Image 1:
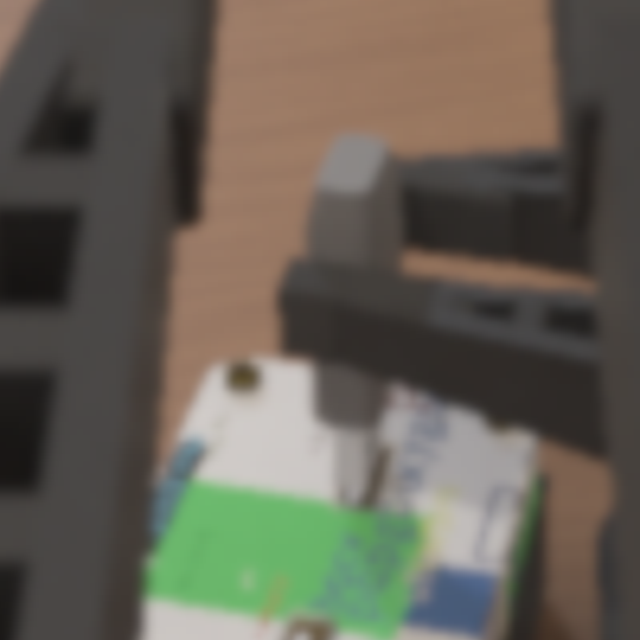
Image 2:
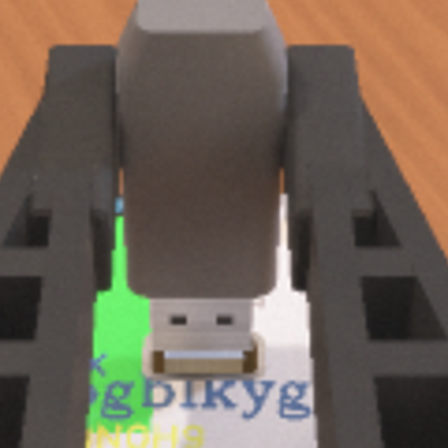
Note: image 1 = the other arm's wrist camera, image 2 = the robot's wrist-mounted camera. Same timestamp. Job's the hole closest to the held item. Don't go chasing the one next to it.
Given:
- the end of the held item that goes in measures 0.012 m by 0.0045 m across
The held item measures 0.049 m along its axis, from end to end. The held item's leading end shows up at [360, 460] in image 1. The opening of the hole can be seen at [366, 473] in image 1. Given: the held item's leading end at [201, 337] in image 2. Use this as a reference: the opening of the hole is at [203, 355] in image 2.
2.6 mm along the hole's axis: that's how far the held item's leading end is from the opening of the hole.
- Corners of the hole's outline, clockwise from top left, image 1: [358, 440], [395, 445], [373, 508], [335, 502]
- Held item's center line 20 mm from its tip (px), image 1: [357, 344]
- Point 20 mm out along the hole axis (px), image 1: [363, 358]
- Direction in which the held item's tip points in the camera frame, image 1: [0.02, 0.90, 0.44]
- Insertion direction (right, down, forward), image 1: [0.02, 0.90, 0.44]
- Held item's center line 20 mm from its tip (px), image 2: [201, 219]
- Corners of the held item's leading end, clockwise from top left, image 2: [152, 322], [251, 322], [252, 352], [150, 352]
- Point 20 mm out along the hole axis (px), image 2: [204, 239]
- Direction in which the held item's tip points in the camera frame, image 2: [0.00, 0.79, 0.62]
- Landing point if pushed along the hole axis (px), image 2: [201, 351]
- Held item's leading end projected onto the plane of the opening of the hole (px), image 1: [361, 474]

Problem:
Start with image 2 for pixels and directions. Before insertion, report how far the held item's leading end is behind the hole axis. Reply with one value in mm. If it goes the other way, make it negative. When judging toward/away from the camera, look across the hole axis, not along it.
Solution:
0.7

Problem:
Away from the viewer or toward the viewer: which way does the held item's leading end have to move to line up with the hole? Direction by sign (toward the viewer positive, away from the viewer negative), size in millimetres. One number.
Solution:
0.7

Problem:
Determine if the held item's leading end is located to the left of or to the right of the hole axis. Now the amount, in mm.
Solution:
0.3 mm left
